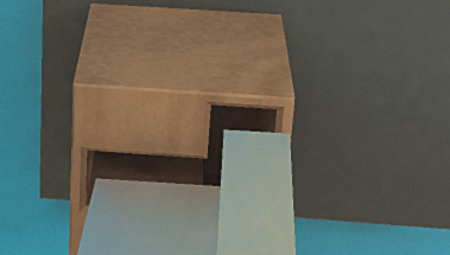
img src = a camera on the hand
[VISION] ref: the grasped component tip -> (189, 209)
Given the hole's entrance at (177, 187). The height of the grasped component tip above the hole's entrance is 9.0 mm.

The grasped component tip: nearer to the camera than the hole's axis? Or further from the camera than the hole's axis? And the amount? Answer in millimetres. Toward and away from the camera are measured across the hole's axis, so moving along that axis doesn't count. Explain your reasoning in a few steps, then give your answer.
Tip at (189, 209), hole at (177, 187)
Gap along the axis ≈ 9.0 mm
Pushed straight in, it lands at (190, 181)
Its miss has a component of 7.0 px nearer to the camera
Scale that way ≈ 5.24 px/mm
Offset = 7.0 / 5.24 = 1.3 mm
Answer: nearer, 1.3 mm
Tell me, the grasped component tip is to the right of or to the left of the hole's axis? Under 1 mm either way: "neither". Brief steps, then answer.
Tip at (189, 209), hole at (177, 187)
Gap along the axis ≈ 9.0 mm
Pushed straight in, it lands at (190, 181)
Its miss has a component of 13.0 px to the right
Scale that way ≈ 6.01 px/mm
Offset = 13.0 / 6.01 = 2.2 mm
Answer: right
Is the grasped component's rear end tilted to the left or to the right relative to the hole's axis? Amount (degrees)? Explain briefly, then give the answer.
Tip at (189, 209)
10 mm back along its center line: (186, 243)
If it were straight, that would be at (189, 244)
The difference has a component of 3.0 px to the left
At about 6.6 px/mm, that's 3.0 / 6.6 = 0.5 mm
Its rear end leans asin(0.5 / 10) = 3° that way, so its tip points to the right
Answer: left, 3°
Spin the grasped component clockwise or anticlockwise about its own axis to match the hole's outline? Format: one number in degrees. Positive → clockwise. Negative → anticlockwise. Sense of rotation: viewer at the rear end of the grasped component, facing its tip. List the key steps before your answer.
Across its tip, its midline runs from (101, 203) to (280, 215)
Matched to the hole, that would run from (101, 200) to (280, 218)
So it's rolled about 2° anticlockwise
Answer: +2
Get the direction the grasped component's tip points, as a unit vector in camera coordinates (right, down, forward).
[0.16, -0.34, 0.93]
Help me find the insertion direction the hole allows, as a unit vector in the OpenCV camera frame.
[0.12, -0.34, 0.93]
